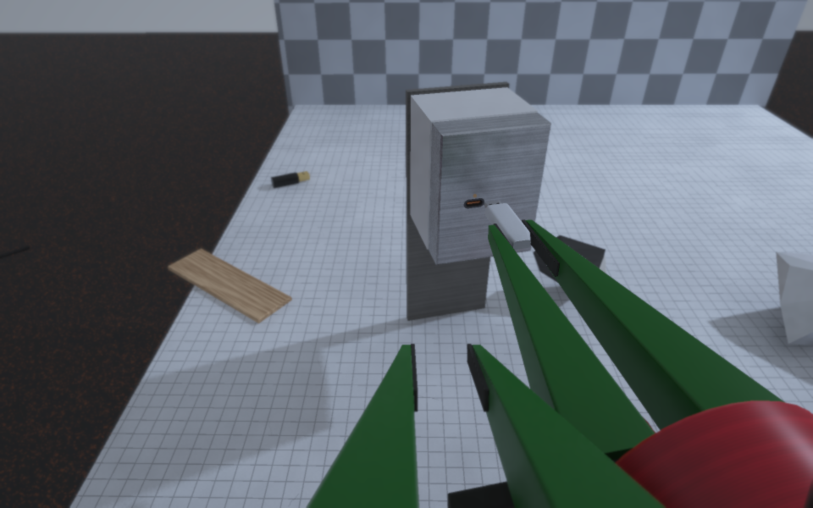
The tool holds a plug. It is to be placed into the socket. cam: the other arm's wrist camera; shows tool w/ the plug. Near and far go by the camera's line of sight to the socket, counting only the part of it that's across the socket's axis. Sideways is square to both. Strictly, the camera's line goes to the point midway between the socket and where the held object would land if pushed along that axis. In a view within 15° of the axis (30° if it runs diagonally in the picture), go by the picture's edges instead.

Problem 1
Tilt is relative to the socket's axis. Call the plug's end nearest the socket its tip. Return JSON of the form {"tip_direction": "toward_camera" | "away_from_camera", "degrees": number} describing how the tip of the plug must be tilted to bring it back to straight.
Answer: {"tip_direction": "toward_camera", "degrees": 4}
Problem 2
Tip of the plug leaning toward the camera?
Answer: No
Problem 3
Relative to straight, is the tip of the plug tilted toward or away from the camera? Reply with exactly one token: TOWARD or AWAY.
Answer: AWAY
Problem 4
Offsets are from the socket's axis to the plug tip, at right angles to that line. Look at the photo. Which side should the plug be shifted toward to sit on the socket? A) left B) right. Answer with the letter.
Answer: A
